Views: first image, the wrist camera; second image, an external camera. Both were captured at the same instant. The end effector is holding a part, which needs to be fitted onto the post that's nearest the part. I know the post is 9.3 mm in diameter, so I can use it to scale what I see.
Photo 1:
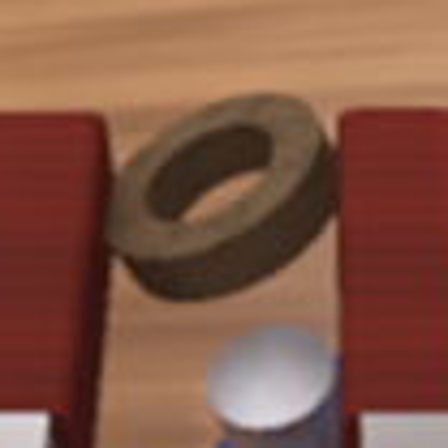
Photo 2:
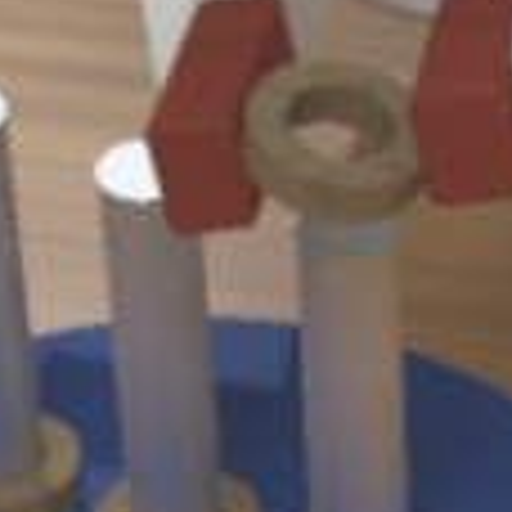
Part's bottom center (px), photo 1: (237, 219)
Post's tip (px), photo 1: (269, 375)
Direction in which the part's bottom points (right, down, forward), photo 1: [0.41, 0.71, 0.58]
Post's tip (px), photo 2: (346, 230)
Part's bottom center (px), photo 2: (332, 161)
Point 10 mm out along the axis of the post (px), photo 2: (342, 135)
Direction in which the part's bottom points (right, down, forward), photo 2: [-0.20, 0.60, 0.78]
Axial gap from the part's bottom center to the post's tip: 10.8 mm
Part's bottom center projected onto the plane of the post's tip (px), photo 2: (337, 263)
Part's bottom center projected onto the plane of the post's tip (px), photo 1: (272, 321)

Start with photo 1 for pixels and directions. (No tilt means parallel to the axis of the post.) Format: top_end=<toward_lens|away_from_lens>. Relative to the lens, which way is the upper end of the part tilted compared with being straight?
top_end=away_from_lens

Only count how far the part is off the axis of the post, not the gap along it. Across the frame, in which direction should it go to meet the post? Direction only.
left

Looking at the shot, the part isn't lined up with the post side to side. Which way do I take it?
Left

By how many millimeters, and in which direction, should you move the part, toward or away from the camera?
4.9 mm toward the camera

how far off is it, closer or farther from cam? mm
farther, 4.9 mm
